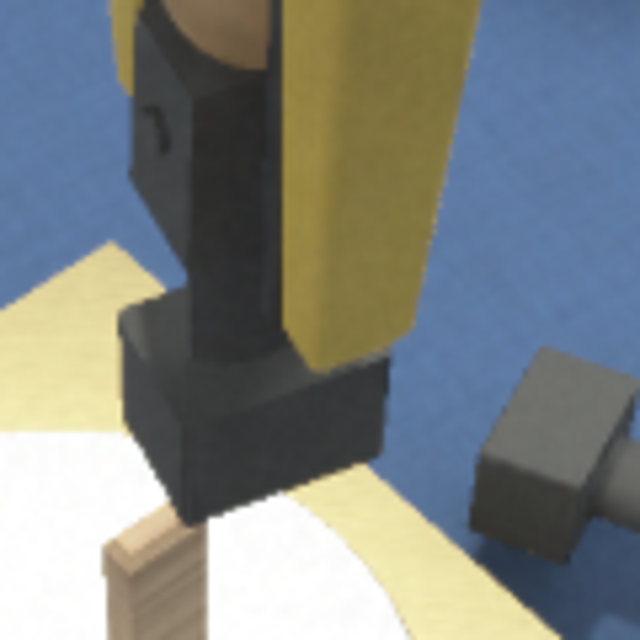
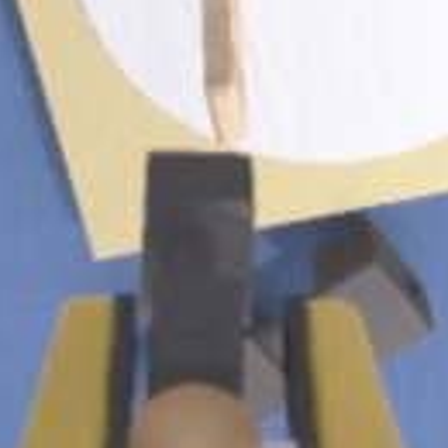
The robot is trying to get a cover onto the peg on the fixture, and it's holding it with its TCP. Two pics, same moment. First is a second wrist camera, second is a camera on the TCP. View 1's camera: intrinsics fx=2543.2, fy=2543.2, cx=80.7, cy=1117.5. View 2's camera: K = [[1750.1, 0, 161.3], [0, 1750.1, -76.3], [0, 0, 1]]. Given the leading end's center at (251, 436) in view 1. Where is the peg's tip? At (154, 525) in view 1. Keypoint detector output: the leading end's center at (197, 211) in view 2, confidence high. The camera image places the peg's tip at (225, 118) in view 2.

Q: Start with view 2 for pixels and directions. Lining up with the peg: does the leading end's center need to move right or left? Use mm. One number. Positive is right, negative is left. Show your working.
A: Leading end at (197, 211), peg at (225, 118)
Gap along the axis ≈ 9.4 mm
Pushed straight on, it lands at (196, 167)
Its miss has a component of 29.6 px left
Scale that way ≈ 8.96 px/mm
Offset = 29.6 / 8.96 = 3.3 mm
=> +3.3
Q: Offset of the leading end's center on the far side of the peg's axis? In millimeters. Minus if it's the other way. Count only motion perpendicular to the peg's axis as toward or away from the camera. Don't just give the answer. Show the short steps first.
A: View 2: leading end at (197, 211), peg at (225, 118)
View 1: leading end at (251, 436), peg at (154, 525)
Let g be the gap along the axis, d the offset away from view 2's camera, and s the offset to the right in view 2
s ≈ -3.3 mm
In view 2 it looks 9.8 mm out along the axis: 0.48 g + 0.88 d + 0.02 s = 9.8
In view 1 it looks 7.0 mm across the axis (right is positive): 0.9 d - 0.44 s = 7.0
Solving: g = 9.3 mm, d = 6.2 mm
=> +6.2
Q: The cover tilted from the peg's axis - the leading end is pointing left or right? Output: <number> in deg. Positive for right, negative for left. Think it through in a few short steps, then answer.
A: Leading end at (197, 211)
30 mm back along its center line: (196, 386)
If it were straight, that would be at (197, 386)
The difference has a component of 1.5 px left
At about 10.93 px/mm, that's 1.5 / 10.93 = 0.1 mm
Its tail end leans asin(0.1 / 30) = 0° that way
=> 0
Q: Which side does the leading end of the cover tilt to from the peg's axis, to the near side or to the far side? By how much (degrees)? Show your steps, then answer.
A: If it were straight, the cover would be seen about 32° from end-on
It's seen about 32° from end-on
Its tail end leans 32 - 32 = 0°
=> 0 degrees
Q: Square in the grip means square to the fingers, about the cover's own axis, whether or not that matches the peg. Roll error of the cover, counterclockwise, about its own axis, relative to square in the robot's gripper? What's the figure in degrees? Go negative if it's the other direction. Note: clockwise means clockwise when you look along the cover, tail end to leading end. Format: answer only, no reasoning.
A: -2
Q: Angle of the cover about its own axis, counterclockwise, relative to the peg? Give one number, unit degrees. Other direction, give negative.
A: -16
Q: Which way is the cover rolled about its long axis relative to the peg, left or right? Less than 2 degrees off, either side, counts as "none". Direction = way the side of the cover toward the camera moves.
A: right
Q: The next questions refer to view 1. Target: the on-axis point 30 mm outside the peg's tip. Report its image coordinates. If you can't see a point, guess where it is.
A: (144, 212)
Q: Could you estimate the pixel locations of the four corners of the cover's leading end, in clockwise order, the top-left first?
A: (118, 416), (315, 344), (386, 458), (184, 533)
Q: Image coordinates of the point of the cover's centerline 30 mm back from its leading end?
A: (259, 91)
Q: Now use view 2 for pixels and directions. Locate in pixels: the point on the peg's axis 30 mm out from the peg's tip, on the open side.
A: (230, 271)
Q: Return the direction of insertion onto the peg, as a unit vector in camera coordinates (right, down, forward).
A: [0.02, -0.38, 0.92]
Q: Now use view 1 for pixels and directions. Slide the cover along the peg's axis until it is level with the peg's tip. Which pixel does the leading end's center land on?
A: (249, 524)
